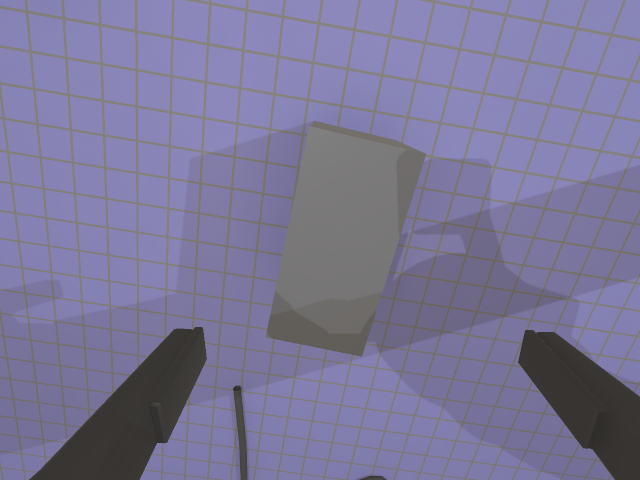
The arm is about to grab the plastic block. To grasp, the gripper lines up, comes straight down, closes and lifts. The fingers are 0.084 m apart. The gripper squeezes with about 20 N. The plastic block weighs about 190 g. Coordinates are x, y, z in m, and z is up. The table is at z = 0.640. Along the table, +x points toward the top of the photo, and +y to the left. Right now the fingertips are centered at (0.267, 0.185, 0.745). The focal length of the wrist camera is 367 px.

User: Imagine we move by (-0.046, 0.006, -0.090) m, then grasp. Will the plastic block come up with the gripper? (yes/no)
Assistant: no

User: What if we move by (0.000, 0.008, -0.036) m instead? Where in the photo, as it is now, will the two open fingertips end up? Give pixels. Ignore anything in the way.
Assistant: (214, 283) and (448, 284)

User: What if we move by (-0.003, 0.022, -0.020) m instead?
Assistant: (158, 312) and (419, 314)

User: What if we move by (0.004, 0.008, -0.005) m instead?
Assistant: (181, 319) and (483, 322)

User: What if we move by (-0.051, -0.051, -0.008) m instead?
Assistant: (379, 458) and (633, 461)

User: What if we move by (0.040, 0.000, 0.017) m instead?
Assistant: (155, 218) and (606, 220)
